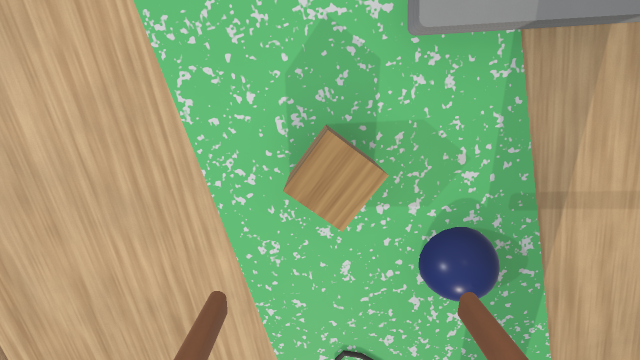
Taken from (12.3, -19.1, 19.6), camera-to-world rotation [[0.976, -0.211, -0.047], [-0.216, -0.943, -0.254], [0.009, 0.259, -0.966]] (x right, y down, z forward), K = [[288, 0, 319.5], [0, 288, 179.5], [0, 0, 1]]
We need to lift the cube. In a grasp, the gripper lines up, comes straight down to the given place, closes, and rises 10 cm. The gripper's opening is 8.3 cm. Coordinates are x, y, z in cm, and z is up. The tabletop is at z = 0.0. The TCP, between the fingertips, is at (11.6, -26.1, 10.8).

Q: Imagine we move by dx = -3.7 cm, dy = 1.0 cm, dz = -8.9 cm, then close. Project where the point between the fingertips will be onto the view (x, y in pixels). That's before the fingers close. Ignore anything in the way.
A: (273, 211)

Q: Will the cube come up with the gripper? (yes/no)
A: no
